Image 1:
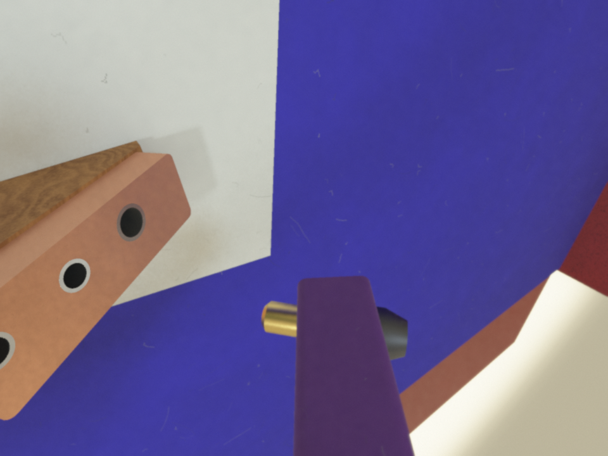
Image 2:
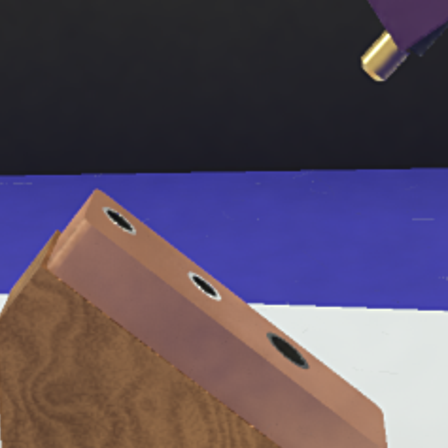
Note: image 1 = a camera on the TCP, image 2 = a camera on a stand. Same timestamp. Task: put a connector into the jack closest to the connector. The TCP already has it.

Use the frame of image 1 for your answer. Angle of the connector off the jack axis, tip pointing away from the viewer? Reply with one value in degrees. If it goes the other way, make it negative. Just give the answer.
-3
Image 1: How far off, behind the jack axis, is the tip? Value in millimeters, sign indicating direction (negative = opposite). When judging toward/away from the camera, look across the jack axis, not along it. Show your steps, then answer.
Image 1: tip at [265, 315], jack at [75, 275]
Image 2: tip at [369, 72], jack at [204, 286]
Let g be the gap along the axis, d the offset away from image 1's camera, and s the offset downward in image 1
s ≈ 2.0 mm
In image 1 it looks 56.9 mm out along the axis: 0.68 g + 0.73 d - 0.01 s = 56.9
In image 2 it looks 83.5 mm out along the axis: 0.97 g - 0.18 d - 0.17 s = 83.5
Solving: g = 86.0 mm, d = -2.2 mm
So: -2.2
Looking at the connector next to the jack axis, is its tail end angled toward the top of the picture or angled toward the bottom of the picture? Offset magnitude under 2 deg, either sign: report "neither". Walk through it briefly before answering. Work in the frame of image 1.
Tip at [265, 315]
30 mm back along its center line: [352, 329]
If it were straight, that would be at [352, 331]
The difference has a component of 2.1 px toward the top of the picture
At about 3.23 px/mm, that's 2.1 / 3.23 = 0.7 mm
Its tail end leans asin(0.7 / 30) = 1° that way, so its tip points toward the bottom of the picture
So: neither
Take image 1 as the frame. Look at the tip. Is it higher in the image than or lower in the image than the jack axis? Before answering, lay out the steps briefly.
Tip at [265, 315], jack at [75, 275]
Gap along the axis ≈ 86.1 mm
Pushed straight in, it lands at [69, 279]
Its miss has a component of 5.1 px toward the bottom of the picture
Scale that way ≈ 2.54 px/mm
Offset = 5.1 / 2.54 = 2.0 mm
So: lower
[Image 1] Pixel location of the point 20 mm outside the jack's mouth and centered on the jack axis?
[114, 282]
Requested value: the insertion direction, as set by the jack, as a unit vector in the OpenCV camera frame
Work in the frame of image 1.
[-0.96, -0.10, 0.27]
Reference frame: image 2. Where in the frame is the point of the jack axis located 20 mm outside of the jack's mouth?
[242, 240]
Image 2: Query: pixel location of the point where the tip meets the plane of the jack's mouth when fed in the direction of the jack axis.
[198, 280]
